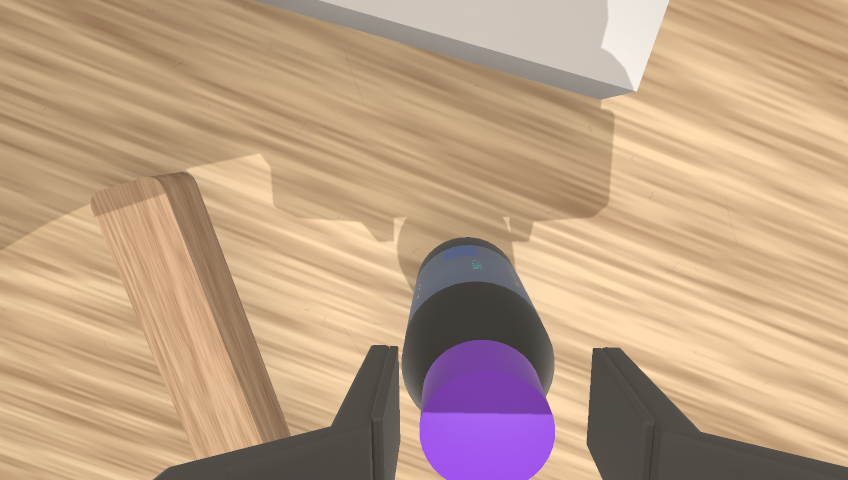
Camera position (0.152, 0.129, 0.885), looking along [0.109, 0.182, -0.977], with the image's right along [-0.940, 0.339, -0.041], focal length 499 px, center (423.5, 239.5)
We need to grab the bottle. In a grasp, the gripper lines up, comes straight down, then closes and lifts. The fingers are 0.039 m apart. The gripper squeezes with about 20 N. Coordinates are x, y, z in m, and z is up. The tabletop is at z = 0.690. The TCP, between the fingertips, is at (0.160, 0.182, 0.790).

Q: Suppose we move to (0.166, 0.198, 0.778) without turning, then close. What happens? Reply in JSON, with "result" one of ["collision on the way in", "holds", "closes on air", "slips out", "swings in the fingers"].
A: {"result": "holds"}

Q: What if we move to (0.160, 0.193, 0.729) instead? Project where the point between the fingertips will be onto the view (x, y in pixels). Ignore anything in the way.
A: (486, 330)

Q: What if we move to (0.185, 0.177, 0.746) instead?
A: (395, 328)

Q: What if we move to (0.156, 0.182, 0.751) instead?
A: (496, 320)
